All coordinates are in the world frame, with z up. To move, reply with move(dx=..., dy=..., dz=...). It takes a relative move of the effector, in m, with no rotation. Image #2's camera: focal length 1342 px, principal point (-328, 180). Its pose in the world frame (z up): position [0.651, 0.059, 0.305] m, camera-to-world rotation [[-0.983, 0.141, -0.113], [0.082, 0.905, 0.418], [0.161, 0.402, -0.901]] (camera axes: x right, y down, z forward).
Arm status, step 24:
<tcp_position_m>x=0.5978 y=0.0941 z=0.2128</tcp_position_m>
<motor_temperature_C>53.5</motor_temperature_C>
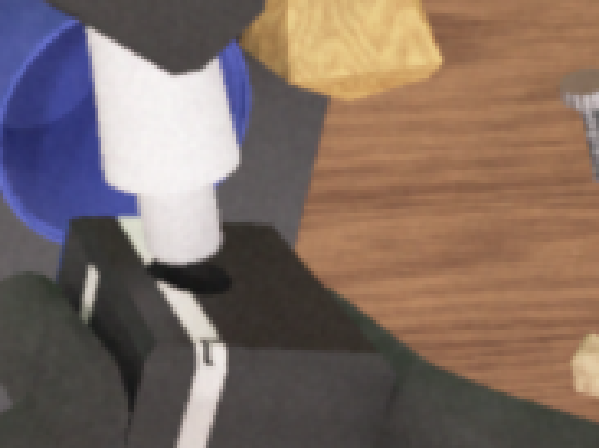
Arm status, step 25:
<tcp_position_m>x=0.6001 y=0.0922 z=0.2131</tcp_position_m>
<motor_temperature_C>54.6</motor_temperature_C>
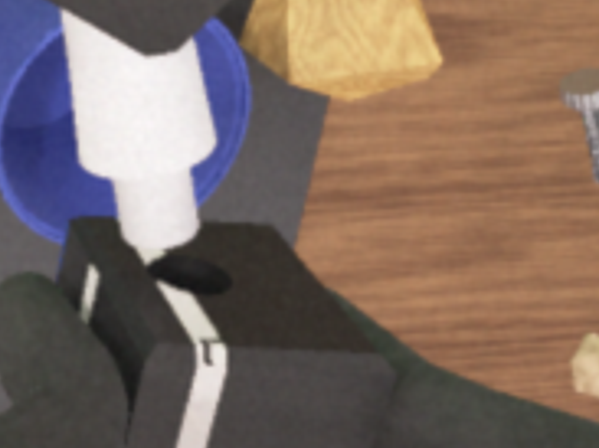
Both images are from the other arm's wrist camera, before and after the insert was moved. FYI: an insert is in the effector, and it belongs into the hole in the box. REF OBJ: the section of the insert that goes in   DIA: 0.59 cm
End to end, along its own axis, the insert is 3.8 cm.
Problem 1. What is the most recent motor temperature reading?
54.6 C
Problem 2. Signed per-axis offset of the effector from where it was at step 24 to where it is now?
x=0.0023 y=-0.0019 z=0.0003
